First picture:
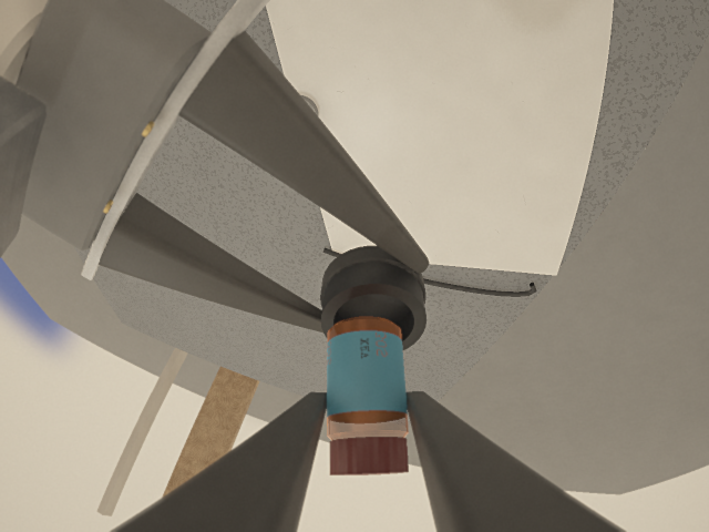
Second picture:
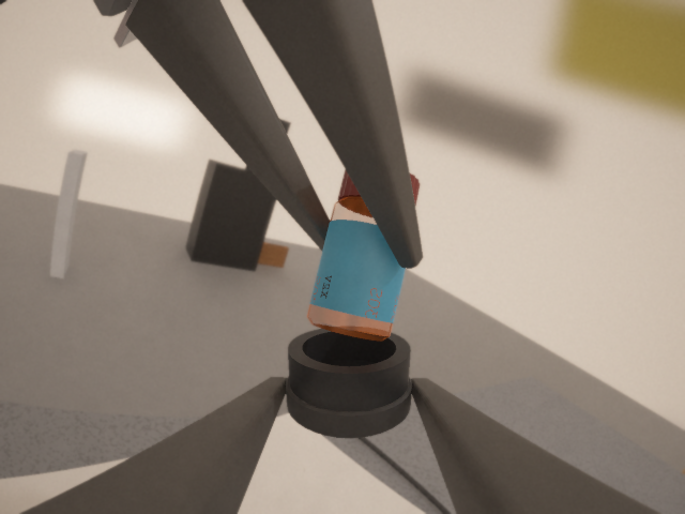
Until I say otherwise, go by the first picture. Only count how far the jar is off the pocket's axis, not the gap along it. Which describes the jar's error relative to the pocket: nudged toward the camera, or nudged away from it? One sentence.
It's nudged toward the camera.
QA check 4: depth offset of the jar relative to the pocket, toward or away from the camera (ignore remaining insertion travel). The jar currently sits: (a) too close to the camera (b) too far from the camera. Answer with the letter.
a
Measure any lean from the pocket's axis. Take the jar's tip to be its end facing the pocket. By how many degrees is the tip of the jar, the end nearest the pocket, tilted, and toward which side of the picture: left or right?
2° to the left
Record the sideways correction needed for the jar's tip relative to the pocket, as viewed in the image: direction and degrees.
Right, 2°
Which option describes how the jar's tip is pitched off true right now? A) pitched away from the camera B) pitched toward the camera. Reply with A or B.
B
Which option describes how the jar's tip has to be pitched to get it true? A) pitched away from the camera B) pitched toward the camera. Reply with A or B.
A
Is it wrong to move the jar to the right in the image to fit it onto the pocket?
No
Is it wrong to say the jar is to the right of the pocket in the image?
Yes
